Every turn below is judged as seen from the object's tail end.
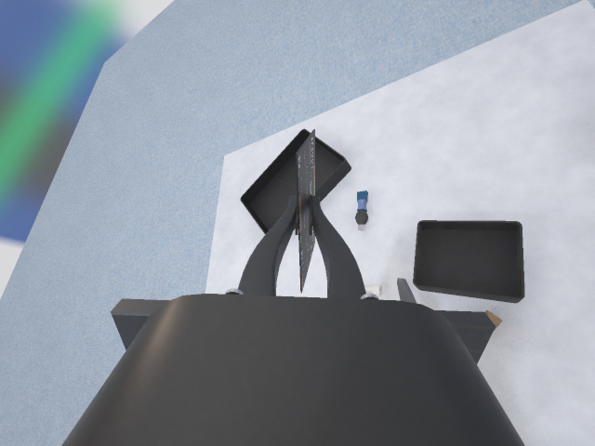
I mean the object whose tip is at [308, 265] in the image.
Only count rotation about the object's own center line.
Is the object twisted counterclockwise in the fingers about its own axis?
No

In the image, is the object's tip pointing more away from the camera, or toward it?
Away
